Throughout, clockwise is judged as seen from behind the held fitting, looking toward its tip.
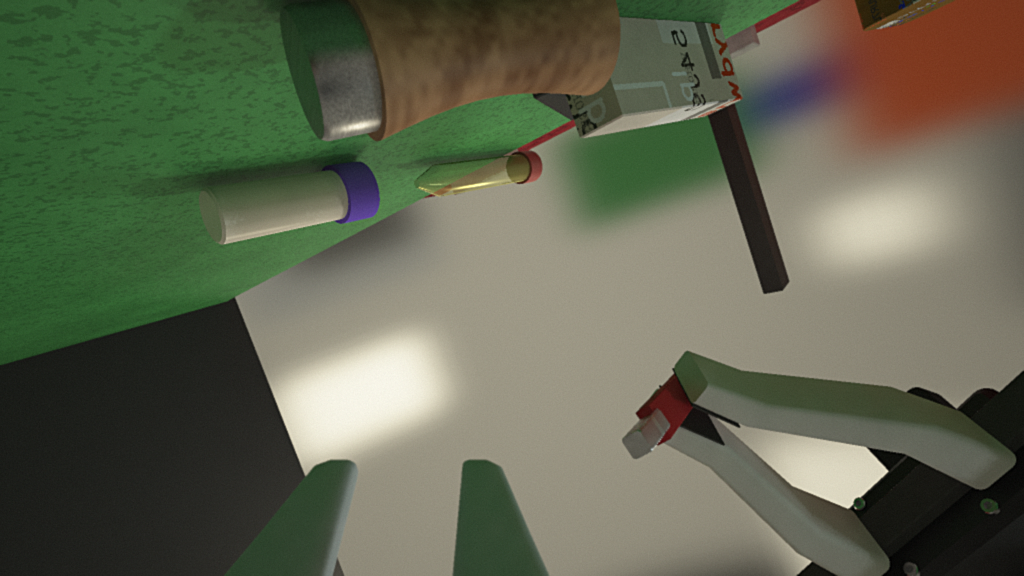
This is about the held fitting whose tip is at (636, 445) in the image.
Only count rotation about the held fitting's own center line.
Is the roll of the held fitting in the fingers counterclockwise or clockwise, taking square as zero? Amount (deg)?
Counterclockwise, 19.1°
